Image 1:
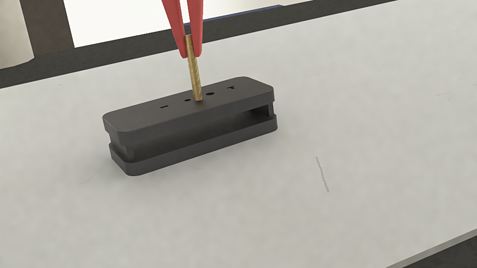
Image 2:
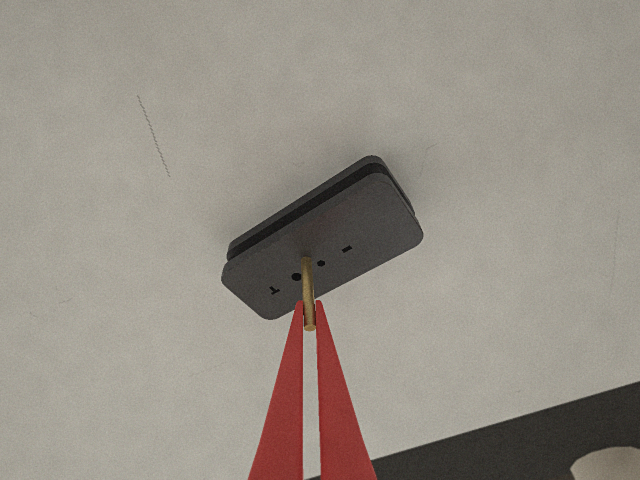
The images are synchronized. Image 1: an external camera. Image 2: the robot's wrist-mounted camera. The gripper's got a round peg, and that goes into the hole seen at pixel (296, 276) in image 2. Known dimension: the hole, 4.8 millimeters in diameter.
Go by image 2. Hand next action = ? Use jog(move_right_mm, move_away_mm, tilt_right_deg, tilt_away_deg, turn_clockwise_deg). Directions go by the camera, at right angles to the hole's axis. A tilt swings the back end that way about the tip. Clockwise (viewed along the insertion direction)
jog(-4.0, 9.9, -2, -9, 0)
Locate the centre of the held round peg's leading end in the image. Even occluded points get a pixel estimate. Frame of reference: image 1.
x=198, y=99
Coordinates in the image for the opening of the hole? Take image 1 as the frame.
x=210, y=93
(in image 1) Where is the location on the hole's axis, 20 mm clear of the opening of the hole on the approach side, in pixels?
x=204, y=56
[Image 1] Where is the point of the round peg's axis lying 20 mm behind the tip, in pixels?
x=192, y=60
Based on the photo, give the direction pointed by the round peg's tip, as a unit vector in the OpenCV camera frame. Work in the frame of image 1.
[0.14, 0.96, 0.23]
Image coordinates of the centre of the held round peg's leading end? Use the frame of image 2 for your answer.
x=306, y=260
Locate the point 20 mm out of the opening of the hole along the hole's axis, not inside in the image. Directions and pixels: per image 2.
x=296, y=310
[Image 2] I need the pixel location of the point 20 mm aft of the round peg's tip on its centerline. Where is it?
x=308, y=298
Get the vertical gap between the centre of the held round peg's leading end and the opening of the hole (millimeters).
0.5 mm
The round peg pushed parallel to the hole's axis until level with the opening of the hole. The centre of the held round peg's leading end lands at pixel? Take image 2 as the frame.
x=306, y=259
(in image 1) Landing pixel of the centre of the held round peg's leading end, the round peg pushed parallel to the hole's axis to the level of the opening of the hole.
x=198, y=100
